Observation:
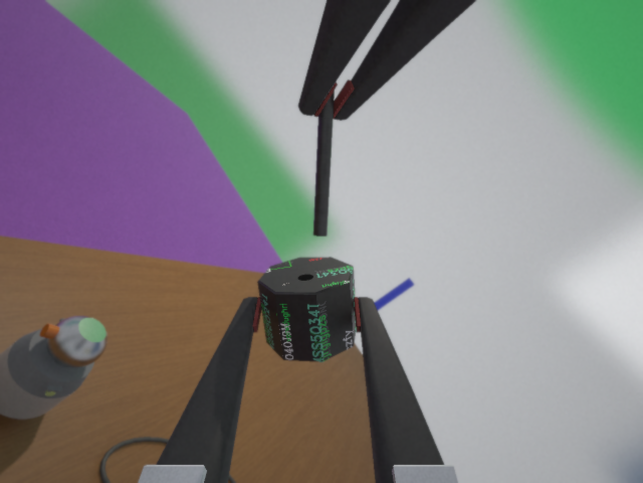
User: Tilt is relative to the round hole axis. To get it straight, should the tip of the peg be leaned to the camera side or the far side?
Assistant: Lean it 6° to the far side.
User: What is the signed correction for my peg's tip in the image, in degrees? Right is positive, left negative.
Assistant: 8°
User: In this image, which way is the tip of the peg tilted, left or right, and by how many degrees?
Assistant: Left, 8 degrees
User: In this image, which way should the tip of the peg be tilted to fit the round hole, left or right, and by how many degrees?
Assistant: Right, 8 degrees
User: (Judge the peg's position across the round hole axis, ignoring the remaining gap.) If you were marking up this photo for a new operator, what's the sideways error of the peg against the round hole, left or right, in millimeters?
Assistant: Right, 8.3 mm
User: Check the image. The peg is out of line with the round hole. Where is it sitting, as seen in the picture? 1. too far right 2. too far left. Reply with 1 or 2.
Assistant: 1
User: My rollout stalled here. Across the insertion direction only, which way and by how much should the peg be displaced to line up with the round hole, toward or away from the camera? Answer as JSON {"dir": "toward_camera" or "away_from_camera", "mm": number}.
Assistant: {"dir": "toward_camera", "mm": 4.0}
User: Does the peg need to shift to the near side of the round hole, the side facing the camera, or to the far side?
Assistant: near
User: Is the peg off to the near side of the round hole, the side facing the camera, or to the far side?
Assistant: far
